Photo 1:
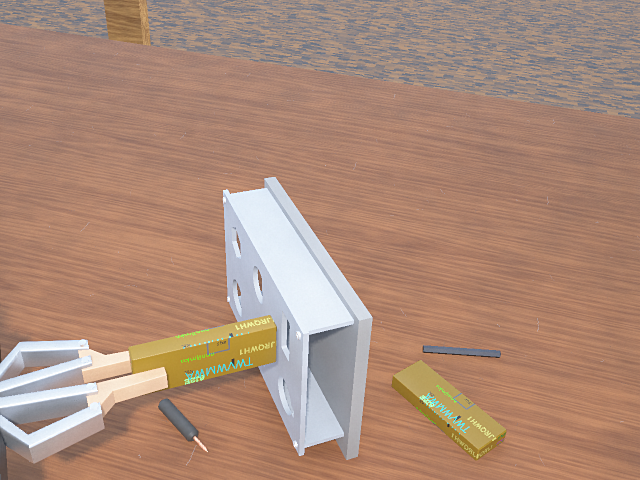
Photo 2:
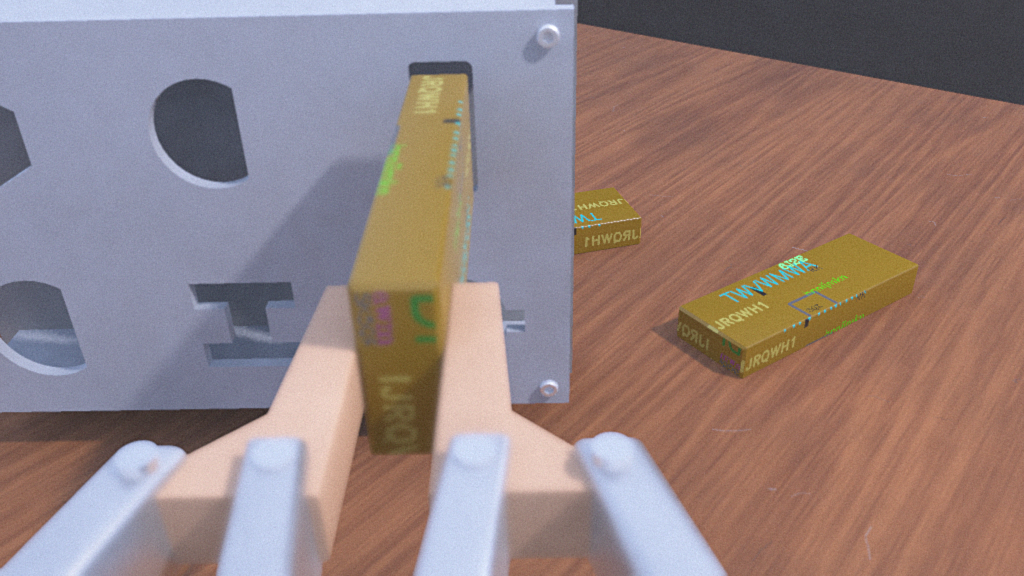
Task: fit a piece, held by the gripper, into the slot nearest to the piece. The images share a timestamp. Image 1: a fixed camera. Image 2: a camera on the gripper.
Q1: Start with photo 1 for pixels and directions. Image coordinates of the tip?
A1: (273, 338)

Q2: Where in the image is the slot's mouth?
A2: (285, 336)

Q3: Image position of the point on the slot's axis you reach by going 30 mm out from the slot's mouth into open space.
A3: (238, 347)

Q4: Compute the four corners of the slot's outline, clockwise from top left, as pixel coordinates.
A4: (281, 309), (289, 324), (289, 362), (281, 347)

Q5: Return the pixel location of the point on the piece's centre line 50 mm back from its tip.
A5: (193, 357)

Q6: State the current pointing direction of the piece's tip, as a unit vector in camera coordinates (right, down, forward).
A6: [0.93, -0.18, 0.33]

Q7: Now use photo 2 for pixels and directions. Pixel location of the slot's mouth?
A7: (443, 130)

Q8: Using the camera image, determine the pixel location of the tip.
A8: (443, 139)

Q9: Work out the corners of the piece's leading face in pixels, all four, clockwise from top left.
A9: (414, 77), (464, 76), (470, 196), (424, 197)

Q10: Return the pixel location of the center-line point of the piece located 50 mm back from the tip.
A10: (424, 250)

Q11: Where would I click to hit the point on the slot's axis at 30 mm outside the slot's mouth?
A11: (433, 186)

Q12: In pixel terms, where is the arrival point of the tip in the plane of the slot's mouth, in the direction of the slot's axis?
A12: (445, 126)

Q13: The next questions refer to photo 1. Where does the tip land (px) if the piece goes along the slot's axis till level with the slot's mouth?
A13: (285, 335)

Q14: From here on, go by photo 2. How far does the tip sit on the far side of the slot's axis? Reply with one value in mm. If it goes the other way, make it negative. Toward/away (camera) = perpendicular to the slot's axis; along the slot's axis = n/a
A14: -1

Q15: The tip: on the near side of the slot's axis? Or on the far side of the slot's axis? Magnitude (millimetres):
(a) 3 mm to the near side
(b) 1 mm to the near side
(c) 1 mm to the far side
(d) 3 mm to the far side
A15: b

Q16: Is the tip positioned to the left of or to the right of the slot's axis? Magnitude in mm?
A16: 0 mm

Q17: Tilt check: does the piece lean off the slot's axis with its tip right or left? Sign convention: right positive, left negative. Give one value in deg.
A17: 0

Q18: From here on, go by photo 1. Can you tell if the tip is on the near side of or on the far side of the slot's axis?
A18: Near side

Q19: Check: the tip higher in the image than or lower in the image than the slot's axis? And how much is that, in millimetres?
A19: 0 mm
